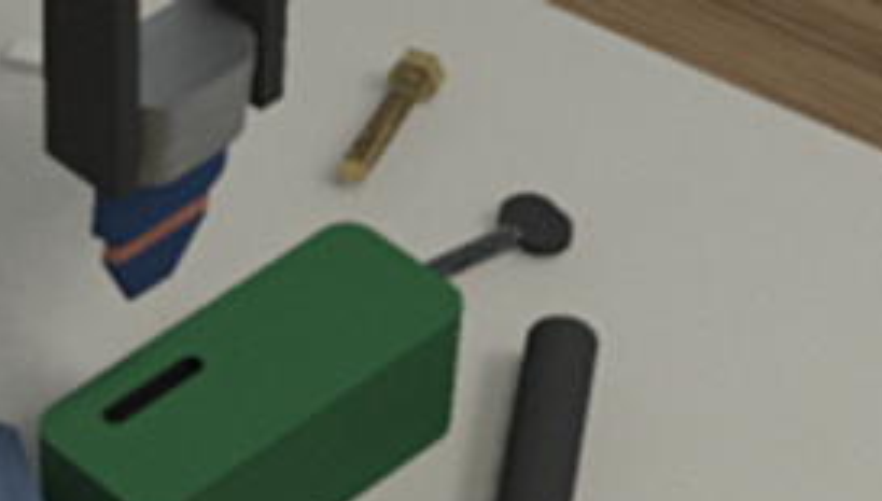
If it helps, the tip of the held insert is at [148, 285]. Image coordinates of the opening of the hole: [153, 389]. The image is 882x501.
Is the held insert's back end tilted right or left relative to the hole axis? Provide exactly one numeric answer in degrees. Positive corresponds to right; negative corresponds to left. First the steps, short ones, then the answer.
Tip at [148, 285]
50 mm back along its center line: [174, 62]
If it were straight, that would be at [151, 45]
The difference has a component of 23.4 px right
At about 6.52 px/mm, that's 23.4 / 6.52 = 3.6 mm
Its back end leans asin(3.6 / 50) = 4° that way, so its tip points left
Final answer: 4

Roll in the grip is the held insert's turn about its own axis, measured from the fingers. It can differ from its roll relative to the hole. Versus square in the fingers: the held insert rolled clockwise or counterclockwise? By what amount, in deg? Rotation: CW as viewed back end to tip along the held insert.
0°

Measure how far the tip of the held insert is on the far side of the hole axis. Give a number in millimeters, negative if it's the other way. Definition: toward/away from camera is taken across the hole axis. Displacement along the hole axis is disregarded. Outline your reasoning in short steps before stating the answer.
Tip at [148, 285], hole at [153, 389]
Gap along the axis ≈ 26.4 mm
Pushed straight in, it lands at [147, 399]
Its miss has a component of 9.5 px toward the camera
Scale that way ≈ 4.13 px/mm
Offset = 9.5 / 4.13 = 2.3 mm
Final answer: -2.3

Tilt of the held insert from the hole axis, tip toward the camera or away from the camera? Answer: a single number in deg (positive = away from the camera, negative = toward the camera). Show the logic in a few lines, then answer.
Tip at [148, 285]
50 mm back along its center line: [174, 62]
If it were straight, that would be at [151, 45]
The difference has a component of 15.3 px toward the camera
At about 4.2 px/mm, that's 15.3 / 4.2 = 3.6 mm
Its back end leans asin(3.6 / 50) = 4° that way, so its tip points away from the camera
Final answer: 4

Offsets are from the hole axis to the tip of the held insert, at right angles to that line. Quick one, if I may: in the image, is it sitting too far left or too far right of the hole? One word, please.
left

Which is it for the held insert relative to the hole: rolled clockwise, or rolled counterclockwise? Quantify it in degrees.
0°
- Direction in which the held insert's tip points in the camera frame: [-0.01, 0.57, 0.82]
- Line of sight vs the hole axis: 45°
